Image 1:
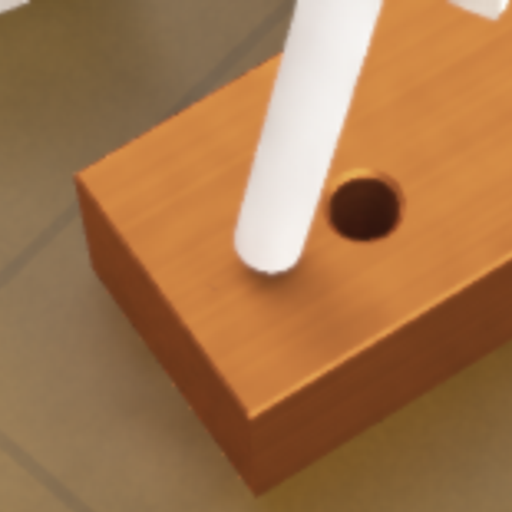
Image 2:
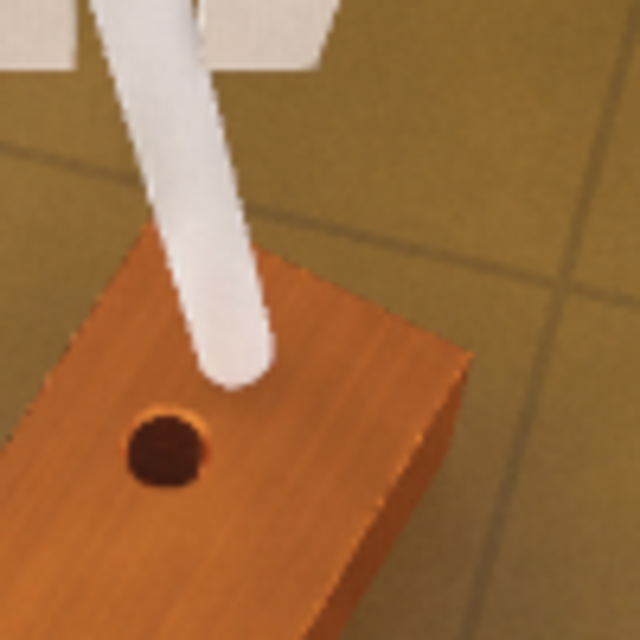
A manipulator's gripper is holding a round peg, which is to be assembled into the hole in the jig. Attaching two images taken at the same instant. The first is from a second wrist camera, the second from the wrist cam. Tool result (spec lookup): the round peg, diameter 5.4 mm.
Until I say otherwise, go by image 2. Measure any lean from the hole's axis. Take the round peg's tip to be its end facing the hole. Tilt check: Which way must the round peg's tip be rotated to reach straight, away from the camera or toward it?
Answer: The tip must be rotated 6.4° toward the camera.
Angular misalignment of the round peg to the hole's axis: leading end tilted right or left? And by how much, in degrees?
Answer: 8.4° right
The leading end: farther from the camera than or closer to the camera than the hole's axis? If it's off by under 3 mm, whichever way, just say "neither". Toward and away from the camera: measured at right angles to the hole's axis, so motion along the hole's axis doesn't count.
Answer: farther
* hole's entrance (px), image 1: [364, 205]
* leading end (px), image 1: [268, 241]
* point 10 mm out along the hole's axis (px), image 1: [364, 137]
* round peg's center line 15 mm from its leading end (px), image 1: [299, 136]
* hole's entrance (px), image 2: [165, 448]
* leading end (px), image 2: [235, 350]
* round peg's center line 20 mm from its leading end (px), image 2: [201, 225]
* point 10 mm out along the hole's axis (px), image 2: [168, 378]
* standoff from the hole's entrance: 1.5 mm
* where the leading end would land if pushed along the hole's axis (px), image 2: [234, 361]
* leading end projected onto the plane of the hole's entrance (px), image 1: [268, 250]
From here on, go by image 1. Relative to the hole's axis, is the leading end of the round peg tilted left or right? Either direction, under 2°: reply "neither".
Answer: left
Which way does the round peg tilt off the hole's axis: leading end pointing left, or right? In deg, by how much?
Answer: 10.5° left
